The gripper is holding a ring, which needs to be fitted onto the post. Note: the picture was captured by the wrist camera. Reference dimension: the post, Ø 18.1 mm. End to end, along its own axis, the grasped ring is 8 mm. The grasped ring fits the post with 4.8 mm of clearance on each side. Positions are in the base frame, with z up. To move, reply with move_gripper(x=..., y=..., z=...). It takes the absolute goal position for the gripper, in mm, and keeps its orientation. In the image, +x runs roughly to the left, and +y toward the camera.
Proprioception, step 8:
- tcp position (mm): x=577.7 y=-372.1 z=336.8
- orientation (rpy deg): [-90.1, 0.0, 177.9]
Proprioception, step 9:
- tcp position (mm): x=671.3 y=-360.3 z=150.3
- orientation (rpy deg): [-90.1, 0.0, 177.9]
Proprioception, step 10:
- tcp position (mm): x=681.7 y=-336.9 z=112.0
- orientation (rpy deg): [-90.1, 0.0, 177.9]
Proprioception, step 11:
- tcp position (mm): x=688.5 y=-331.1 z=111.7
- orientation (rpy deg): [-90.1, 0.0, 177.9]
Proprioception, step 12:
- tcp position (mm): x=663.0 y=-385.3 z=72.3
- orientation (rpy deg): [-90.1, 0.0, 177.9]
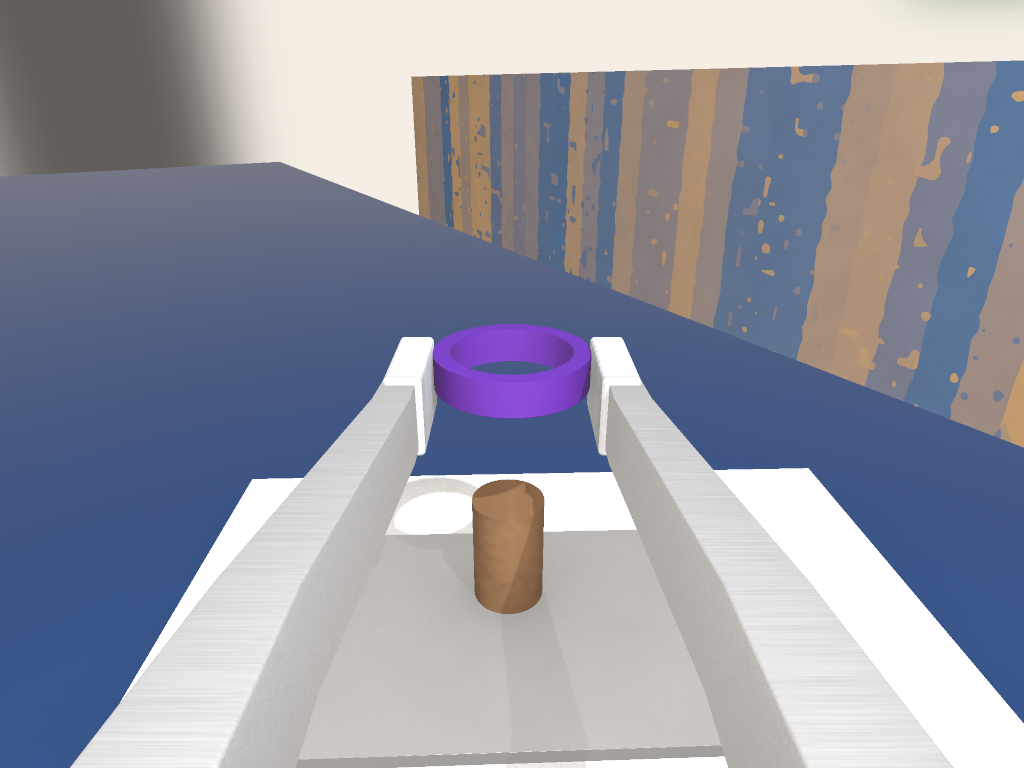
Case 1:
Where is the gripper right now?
x=663.0 y=-385.3 z=72.3
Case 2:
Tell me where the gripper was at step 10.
x=681.7 y=-336.9 z=112.0
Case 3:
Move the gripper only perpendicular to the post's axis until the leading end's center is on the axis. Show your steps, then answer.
Now at x=663.0 y=-385.3 z=72.3
Move by x=0.9 y=-0.1 z=0.0
x: 663.0 + 0.9 = 663.9
y: -385.3 - 0.1 = -385.4
z: 72.3 + 0.0 = 72.3
Final answer: move_gripper(x=663.9, y=-385.4, z=72.3)
